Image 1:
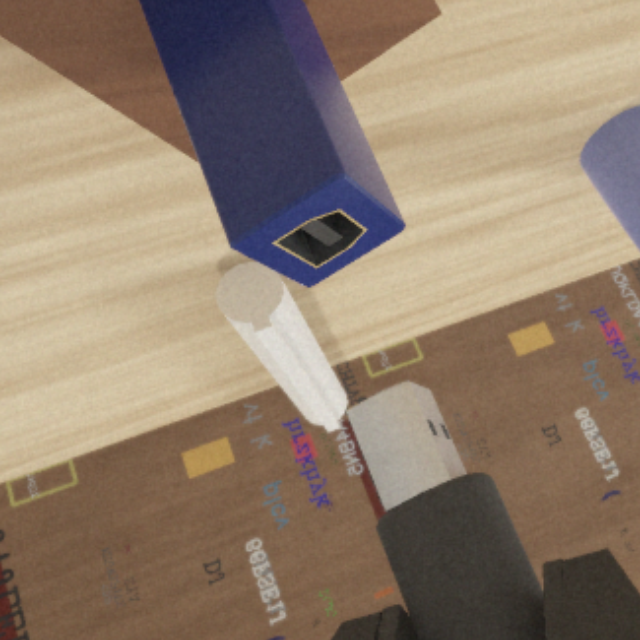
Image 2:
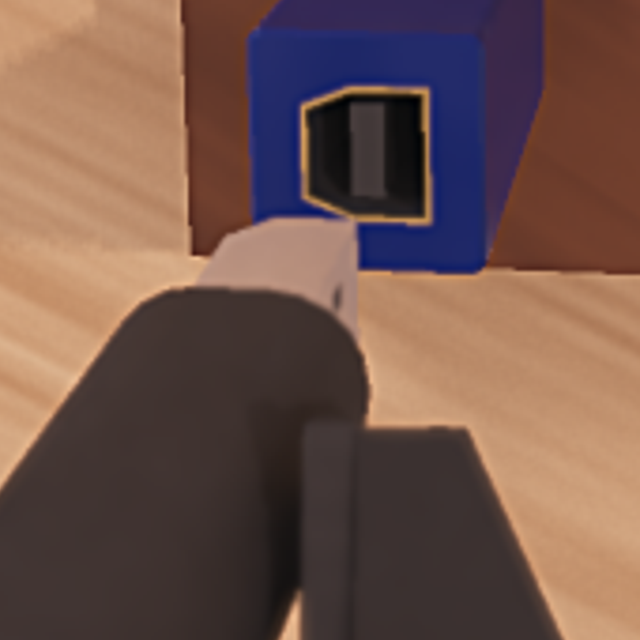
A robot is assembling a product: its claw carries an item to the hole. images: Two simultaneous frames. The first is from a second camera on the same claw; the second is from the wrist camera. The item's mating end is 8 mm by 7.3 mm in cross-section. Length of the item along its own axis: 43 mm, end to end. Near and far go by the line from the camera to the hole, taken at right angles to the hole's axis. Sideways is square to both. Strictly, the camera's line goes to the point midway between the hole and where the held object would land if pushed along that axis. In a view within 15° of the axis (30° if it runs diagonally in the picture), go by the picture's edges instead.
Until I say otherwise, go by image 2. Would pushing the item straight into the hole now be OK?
Yes. It's lined up and straight, so slide it straight in.
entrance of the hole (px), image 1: x=324, y=238
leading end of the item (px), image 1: x=391, y=399
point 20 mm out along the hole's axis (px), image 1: x=385, y=384
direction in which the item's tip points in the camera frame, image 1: [-0.41, -0.87, 0.29]
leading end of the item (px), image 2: x=293, y=285
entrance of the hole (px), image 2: x=365, y=154
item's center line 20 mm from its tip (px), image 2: x=198, y=455
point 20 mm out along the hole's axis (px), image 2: x=300, y=271
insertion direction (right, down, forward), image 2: [0.13, -0.19, 0.97]
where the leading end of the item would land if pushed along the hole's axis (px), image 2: x=365, y=154
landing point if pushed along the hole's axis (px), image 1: x=324, y=237
